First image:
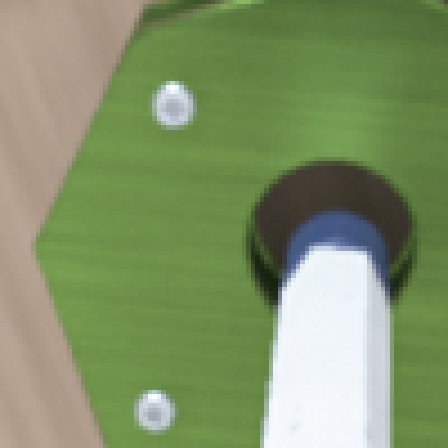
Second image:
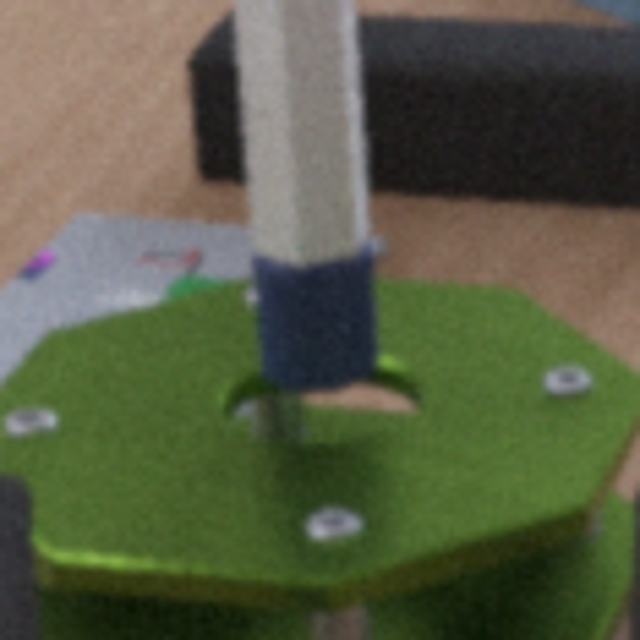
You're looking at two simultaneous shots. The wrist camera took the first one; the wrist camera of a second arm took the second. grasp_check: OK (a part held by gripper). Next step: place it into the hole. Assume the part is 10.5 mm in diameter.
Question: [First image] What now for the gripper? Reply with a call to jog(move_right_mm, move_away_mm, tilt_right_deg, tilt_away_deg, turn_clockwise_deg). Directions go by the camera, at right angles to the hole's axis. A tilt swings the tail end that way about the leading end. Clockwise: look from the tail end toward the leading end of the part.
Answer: jog(-0.6, -0.5, 0, 0, 0)
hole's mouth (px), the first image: [332, 248]
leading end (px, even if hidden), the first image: [337, 261]
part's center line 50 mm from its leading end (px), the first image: [329, 422]
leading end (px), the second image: [320, 373]
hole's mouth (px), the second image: [320, 397]
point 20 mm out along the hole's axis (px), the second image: [305, 188]
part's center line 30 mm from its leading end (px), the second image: [298, 53]
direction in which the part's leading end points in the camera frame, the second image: [0.06, 0.91, 0.41]
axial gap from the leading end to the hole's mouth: 2.7 mm
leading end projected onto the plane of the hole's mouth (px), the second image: [322, 400]
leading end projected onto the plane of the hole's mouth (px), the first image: [337, 253]
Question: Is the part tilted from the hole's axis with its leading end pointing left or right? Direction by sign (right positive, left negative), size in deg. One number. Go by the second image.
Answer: 0
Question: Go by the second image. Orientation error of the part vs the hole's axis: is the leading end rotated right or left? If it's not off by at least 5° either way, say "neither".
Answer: neither
